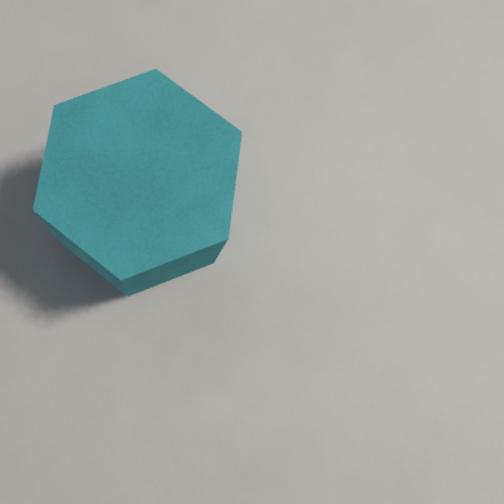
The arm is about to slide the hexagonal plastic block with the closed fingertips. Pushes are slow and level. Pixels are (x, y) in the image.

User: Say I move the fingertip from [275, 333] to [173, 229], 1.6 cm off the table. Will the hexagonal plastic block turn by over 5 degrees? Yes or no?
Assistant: No
